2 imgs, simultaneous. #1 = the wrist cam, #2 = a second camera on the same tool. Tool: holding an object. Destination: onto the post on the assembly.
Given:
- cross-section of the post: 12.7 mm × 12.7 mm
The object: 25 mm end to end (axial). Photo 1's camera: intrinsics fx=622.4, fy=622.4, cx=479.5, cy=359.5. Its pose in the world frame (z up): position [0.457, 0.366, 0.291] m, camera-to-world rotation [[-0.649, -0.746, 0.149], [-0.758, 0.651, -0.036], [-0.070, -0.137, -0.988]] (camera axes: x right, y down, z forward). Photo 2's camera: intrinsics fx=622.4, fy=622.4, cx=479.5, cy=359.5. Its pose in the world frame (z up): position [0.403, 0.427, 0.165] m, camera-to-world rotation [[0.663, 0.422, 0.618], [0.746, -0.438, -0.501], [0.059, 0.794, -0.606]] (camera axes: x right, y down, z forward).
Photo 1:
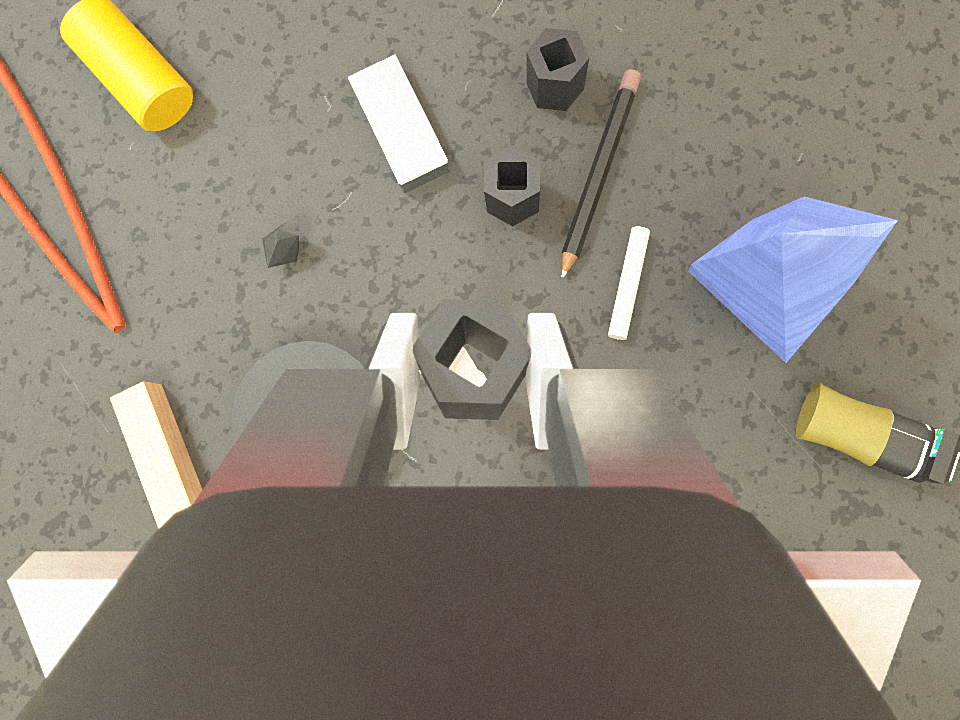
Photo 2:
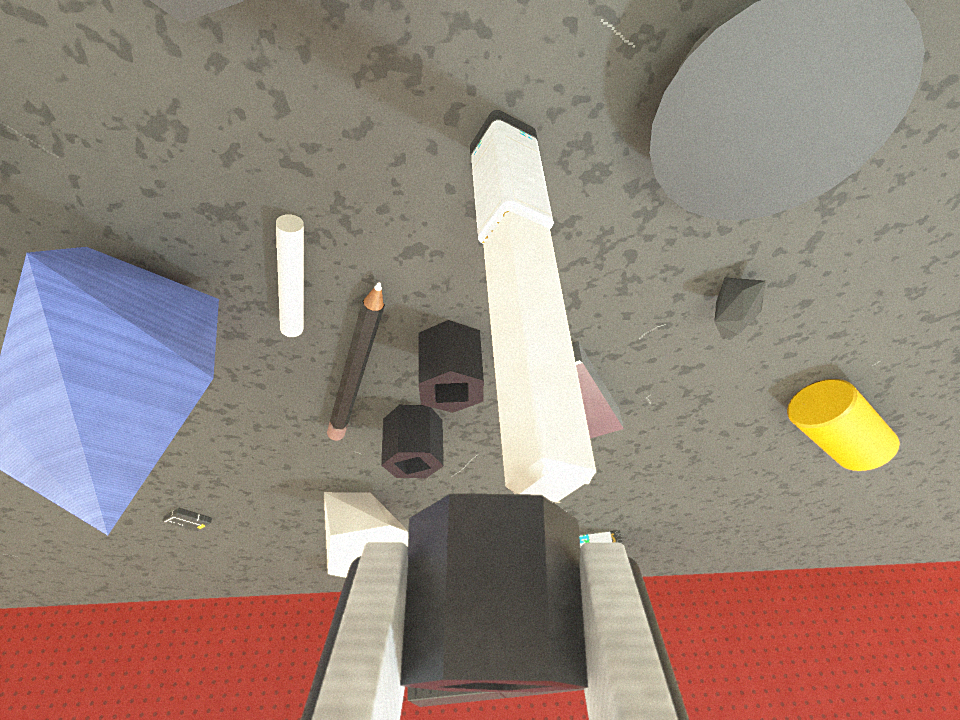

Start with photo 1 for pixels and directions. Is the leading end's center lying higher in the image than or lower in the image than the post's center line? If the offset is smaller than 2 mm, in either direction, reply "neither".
Lower
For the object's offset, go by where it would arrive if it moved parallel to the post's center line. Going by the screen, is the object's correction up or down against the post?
The correction is up on the screen.
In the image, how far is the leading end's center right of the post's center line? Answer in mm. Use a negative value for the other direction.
+11.3
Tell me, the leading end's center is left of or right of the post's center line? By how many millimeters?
11.3 mm right
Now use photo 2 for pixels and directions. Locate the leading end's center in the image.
(493, 517)
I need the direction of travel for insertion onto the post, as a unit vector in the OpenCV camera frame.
[-0.06, -0.79, 0.61]
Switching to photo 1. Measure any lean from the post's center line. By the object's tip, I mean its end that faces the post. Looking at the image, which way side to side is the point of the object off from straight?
Left
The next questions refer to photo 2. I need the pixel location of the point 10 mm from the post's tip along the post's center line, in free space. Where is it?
(559, 541)
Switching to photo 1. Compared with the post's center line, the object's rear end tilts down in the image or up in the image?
Up
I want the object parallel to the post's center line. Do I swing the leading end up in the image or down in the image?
Up
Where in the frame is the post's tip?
(436, 356)
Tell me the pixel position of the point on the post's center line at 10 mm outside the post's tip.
(430, 350)
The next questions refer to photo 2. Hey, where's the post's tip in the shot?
(551, 488)
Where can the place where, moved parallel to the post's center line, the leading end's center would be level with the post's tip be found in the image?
(490, 477)
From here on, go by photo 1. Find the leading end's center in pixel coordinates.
(473, 374)
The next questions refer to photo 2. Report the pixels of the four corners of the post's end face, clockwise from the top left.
(512, 495), (544, 471), (591, 482), (557, 504)
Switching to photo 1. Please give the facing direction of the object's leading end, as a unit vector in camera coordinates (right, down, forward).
[0.00, 0.24, 0.97]
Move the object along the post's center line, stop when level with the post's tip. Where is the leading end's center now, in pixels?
(475, 377)
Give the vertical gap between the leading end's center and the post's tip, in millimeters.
7.5
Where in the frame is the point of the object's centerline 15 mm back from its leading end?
(472, 361)
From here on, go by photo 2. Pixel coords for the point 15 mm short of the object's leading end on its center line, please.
(494, 611)
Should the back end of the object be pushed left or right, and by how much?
Right, 4°
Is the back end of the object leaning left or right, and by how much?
Left, 4°
